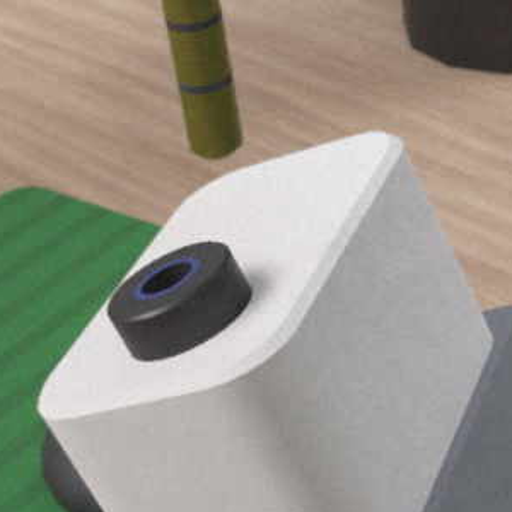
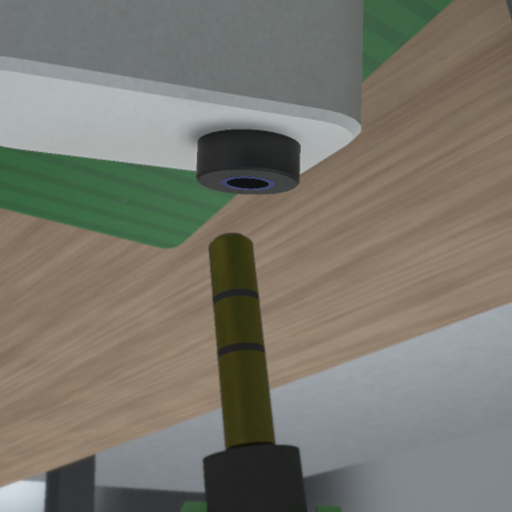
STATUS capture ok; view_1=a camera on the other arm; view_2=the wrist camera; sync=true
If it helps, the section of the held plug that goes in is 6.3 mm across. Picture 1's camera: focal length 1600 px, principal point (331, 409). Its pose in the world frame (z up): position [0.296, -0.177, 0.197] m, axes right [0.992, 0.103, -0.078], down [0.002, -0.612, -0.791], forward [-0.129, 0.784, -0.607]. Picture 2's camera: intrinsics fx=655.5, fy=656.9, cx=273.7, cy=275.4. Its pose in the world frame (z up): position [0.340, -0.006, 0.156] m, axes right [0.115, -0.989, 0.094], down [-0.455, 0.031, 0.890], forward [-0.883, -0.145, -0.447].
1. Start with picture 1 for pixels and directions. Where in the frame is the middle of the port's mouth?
(166, 278)
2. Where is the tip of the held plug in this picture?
(217, 150)
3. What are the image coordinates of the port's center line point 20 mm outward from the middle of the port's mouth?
(85, 135)
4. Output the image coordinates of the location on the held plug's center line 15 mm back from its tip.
(196, 32)
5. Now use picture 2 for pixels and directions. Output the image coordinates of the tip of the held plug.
(230, 240)
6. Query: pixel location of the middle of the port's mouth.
(247, 183)
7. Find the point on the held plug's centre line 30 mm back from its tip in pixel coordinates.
(251, 454)
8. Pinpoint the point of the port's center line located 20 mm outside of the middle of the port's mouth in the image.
(243, 305)
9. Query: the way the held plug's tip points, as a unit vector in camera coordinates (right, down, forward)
[-0.11, -0.90, 0.41]
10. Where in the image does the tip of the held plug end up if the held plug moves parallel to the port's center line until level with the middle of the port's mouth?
(233, 160)
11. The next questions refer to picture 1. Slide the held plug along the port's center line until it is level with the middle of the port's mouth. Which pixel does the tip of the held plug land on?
(261, 232)
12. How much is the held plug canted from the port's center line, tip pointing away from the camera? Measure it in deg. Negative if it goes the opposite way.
13
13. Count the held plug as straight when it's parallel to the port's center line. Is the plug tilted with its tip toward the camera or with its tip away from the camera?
It's tilted 13° with its tip away from the camera.
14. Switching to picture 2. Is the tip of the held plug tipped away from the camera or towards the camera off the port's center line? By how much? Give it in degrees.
away, 19°
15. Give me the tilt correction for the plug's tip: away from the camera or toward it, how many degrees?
Toward the camera, 19°
